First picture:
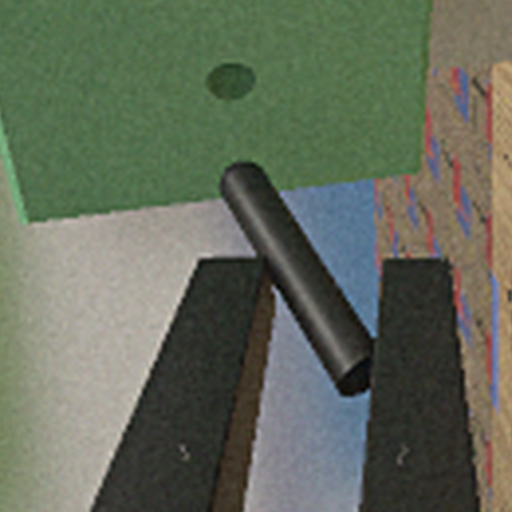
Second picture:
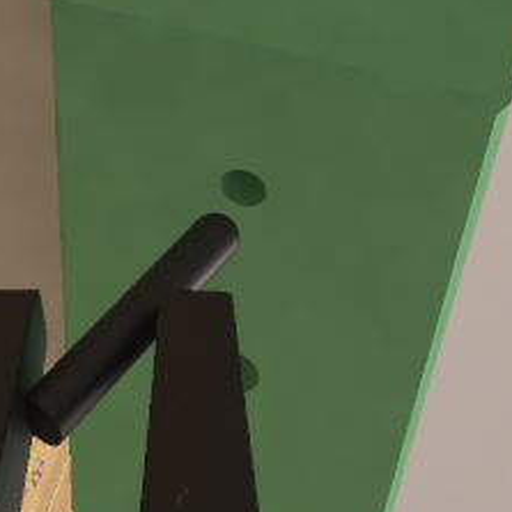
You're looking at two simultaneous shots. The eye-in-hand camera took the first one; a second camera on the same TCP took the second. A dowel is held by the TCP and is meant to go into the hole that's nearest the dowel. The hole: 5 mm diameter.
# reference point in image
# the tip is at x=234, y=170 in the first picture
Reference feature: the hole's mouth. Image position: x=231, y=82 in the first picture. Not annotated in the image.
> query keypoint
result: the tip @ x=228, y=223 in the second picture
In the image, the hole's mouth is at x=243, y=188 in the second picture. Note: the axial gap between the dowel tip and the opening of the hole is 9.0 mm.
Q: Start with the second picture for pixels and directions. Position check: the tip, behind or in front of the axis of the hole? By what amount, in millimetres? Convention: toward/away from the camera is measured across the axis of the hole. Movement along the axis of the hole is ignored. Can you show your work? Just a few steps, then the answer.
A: The second picture: tip at x=228, y=223, hole at x=243, y=188
The first picture: tip at x=234, y=170, hole at x=231, y=82
Let g be the gap along the axis, d the offset away from the second picture's camera, and s the offset to the right in the second picture
s ≈ -0.1 mm
In the second picture it looks 3.6 mm out along the axis: 0.71 g + 0.7 d = 3.6
In the first picture it looks 8.7 mm out along the axis: 0.64 g - 0.74 d - 0.19 s = 8.7
Solving: g = 9.0 mm, d = -4.0 mm
So: In front, 4.0 mm
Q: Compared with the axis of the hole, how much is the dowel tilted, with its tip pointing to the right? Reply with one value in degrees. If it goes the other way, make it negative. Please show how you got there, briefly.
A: Tip at x=228, y=223
20 mm back along its center line: x=96, y=362
If it were straight, that would be at x=161, y=389
The difference has a component of 70.4 px to the left
At about 12.04 px/mm, that's 70.4 / 12.04 = 5.8 mm
Its rear end leans asin(5.8 / 20) = 17° that way, so its tip points to the right
So: 17
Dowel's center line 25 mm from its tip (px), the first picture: x=350, y=356
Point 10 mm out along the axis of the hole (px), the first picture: x=240, y=148
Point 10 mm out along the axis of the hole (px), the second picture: x=215, y=256
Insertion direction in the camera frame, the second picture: [0.27, -0.60, 0.75]
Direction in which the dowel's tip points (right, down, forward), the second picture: [0.54, -0.51, 0.67]
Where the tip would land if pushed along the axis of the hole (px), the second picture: x=252, y=163
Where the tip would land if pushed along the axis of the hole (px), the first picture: x=226, y=110
